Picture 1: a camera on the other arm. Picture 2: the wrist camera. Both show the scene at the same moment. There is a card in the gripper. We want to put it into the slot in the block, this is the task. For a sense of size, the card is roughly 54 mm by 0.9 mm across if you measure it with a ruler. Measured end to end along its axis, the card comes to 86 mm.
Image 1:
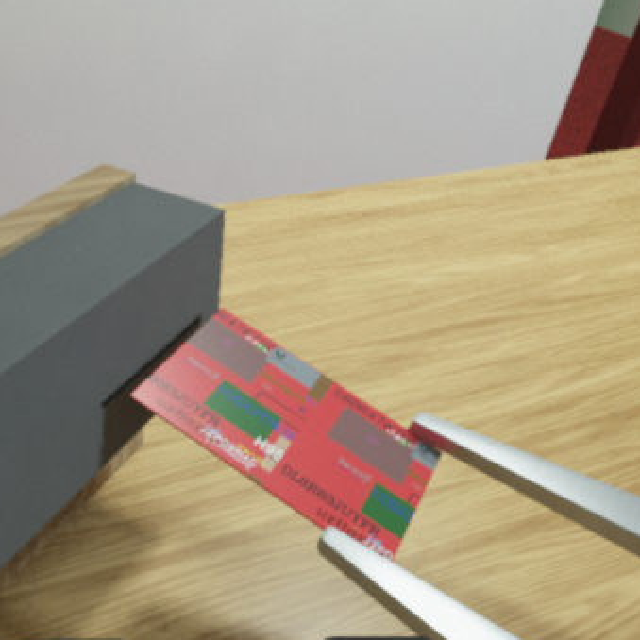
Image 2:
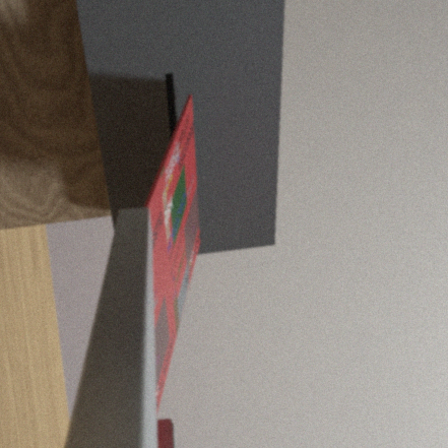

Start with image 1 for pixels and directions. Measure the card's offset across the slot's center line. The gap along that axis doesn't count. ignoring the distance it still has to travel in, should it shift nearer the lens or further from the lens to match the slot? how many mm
further from the lens, 0.9 mm
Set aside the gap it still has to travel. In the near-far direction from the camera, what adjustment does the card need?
Move it farther from the camera.
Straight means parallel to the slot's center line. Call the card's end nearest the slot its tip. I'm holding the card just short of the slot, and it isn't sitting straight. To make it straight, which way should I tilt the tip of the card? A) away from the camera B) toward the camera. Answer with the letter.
A
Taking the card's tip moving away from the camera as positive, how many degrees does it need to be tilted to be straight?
12.3°
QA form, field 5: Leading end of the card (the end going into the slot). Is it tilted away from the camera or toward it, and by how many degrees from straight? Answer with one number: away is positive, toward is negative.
-12.3°
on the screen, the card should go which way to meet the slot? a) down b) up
a
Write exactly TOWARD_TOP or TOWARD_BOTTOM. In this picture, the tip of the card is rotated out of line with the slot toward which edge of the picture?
TOWARD_TOP
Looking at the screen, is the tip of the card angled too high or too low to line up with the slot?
Too high
